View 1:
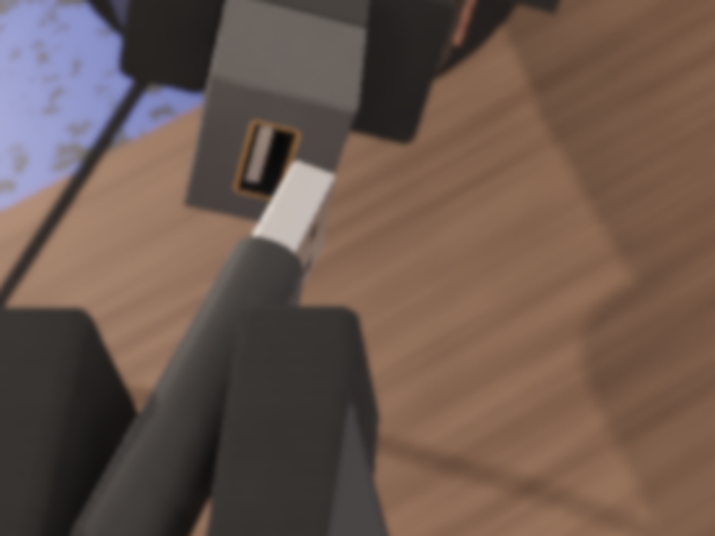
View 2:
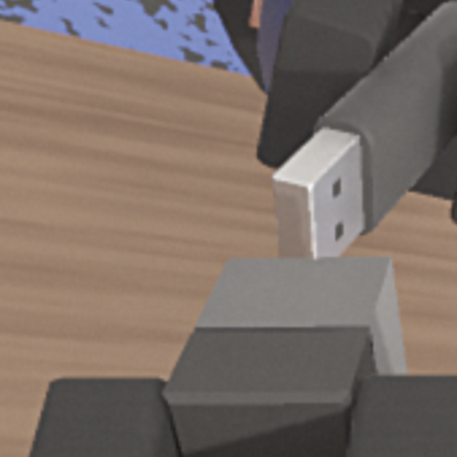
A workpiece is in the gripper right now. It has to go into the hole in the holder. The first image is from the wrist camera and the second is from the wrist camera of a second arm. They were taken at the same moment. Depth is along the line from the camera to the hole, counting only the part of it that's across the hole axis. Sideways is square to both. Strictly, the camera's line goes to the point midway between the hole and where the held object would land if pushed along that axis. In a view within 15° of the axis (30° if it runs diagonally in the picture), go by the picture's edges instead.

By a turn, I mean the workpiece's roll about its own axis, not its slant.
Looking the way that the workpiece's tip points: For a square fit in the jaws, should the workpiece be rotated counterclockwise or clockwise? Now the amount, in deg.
Counterclockwise, 15°
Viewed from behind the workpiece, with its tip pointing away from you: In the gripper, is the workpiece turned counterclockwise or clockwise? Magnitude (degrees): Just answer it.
Clockwise, 15°
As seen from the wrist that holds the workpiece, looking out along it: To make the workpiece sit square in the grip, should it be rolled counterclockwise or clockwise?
Counterclockwise
